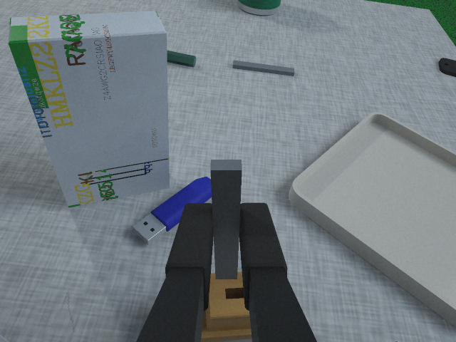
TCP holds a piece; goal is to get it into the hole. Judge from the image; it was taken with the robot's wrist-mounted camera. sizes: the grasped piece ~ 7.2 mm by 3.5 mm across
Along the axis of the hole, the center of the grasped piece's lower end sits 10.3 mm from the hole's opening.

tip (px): (226, 274)
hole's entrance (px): (236, 293)
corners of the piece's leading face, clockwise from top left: (215, 269), (237, 269), (237, 279), (215, 279)
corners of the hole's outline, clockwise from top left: (225, 288), (245, 287), (247, 297), (226, 299)
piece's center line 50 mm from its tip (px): (226, 171)
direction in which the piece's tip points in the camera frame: [-0.01, 0.69, 0.72]
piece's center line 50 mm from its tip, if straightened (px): (248, 176)
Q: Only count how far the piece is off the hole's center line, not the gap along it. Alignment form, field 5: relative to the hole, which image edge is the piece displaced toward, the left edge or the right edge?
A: Left edge
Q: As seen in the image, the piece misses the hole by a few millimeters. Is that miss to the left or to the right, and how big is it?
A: To the left, 4.9 mm
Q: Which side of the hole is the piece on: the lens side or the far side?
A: the far side
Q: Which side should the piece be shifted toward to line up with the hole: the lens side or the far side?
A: the lens side
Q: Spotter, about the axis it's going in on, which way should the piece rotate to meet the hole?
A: Counterclockwise
